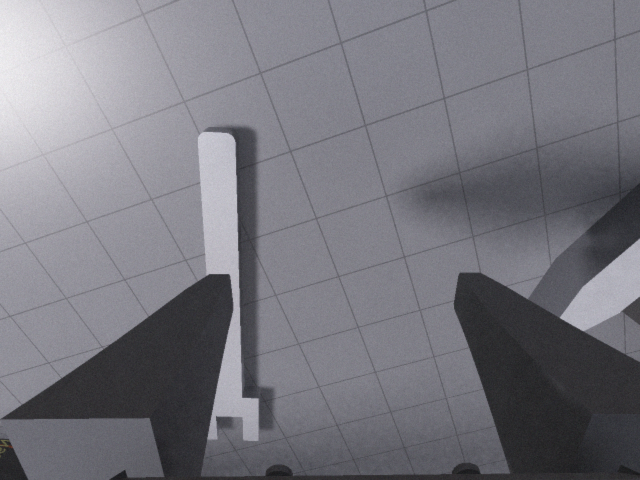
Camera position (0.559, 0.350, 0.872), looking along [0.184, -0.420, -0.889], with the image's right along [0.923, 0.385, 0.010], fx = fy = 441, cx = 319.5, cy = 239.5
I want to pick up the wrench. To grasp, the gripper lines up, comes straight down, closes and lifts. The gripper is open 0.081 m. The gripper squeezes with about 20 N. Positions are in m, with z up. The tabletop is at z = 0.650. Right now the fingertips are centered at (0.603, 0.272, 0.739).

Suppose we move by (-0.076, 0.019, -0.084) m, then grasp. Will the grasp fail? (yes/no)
yes
